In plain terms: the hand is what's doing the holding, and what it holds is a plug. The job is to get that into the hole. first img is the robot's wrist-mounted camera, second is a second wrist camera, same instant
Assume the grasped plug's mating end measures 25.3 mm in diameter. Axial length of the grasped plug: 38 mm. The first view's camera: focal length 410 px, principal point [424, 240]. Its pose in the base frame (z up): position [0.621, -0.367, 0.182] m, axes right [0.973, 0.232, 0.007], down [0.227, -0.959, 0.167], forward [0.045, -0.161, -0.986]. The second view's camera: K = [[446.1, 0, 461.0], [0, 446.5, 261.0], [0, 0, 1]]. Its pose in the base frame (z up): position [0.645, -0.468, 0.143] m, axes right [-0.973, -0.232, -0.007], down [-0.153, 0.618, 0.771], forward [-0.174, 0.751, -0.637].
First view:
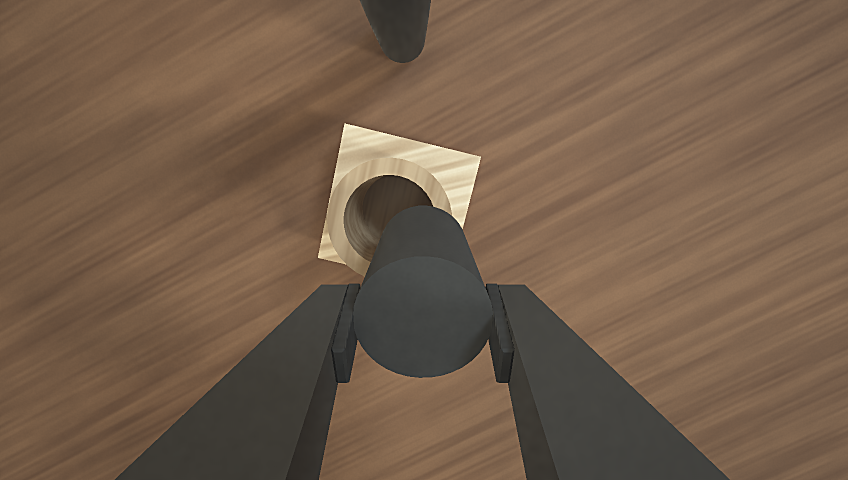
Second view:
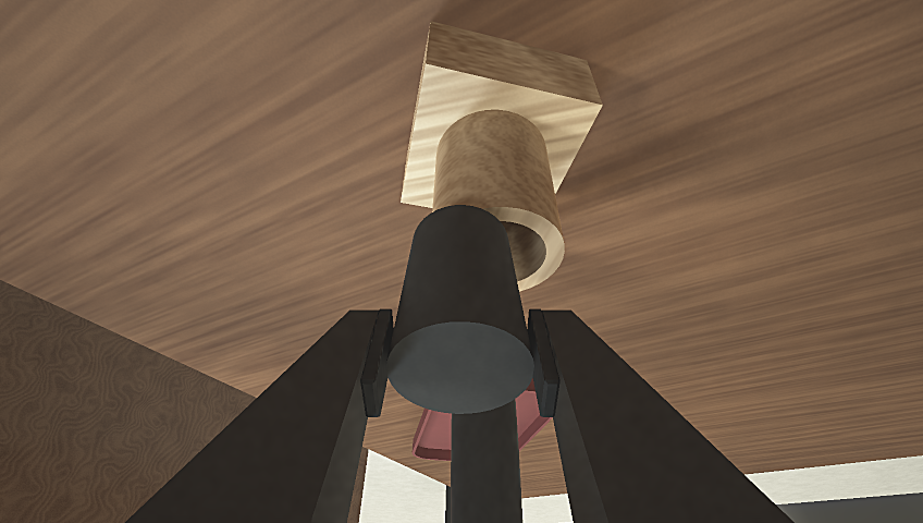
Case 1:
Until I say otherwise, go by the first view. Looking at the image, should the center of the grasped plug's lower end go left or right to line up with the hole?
left
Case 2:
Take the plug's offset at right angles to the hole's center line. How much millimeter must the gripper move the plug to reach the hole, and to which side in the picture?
9.4 mm to the left
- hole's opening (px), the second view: [496, 255]
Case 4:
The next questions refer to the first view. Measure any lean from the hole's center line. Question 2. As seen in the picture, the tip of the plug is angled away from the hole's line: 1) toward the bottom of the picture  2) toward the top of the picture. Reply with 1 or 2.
2
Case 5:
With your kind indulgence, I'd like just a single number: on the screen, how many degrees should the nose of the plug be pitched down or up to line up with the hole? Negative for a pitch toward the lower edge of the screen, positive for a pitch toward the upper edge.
-11°
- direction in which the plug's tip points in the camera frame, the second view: [0.00, -0.63, 0.78]
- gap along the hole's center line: 2.5 mm
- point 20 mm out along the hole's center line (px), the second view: [500, 321]
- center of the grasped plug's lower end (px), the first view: [423, 246]
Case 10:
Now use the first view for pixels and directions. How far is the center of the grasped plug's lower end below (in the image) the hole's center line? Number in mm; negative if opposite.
6.7
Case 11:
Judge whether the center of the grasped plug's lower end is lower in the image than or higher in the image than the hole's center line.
lower
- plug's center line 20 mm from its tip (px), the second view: [460, 302]
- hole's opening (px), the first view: [389, 221]
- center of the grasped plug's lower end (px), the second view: [460, 245]
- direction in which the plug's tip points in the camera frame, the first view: [0.00, -0.36, 0.93]
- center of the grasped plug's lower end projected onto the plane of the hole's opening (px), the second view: [460, 238]
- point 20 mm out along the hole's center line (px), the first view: [383, 232]
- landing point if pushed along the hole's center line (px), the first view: [423, 245]
